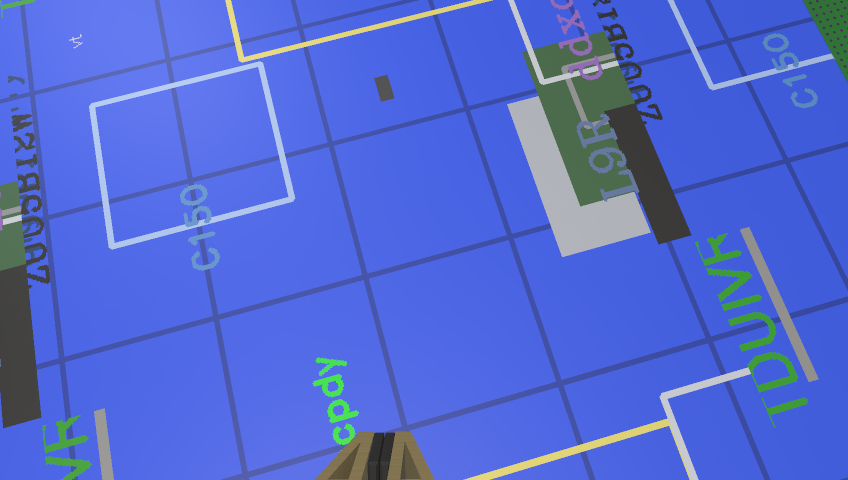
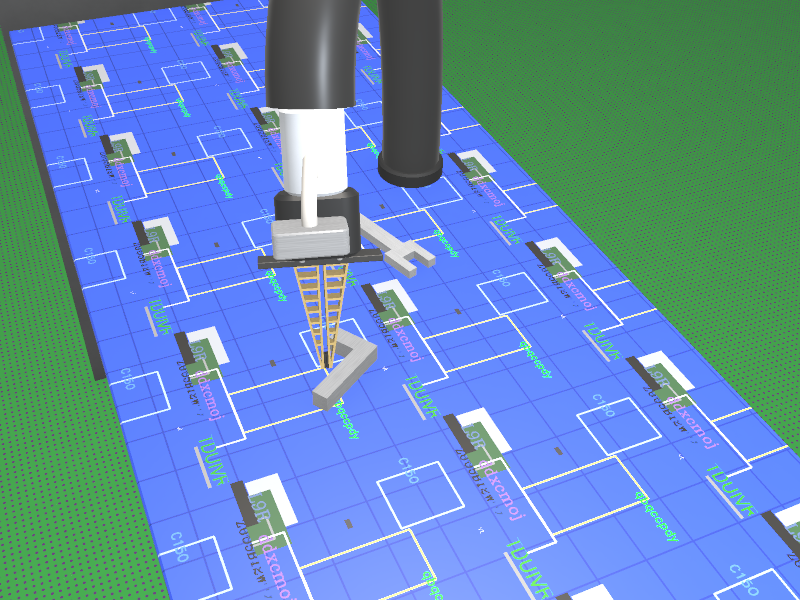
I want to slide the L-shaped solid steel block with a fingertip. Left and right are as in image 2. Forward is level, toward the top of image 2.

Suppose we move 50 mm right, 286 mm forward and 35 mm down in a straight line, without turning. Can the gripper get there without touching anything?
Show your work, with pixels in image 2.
Path of the gripper's tip: [326, 367] to [382, 220]
Height above the table: 75 mm to 40 mm
Nothing is in the way.
Answer: Yes.
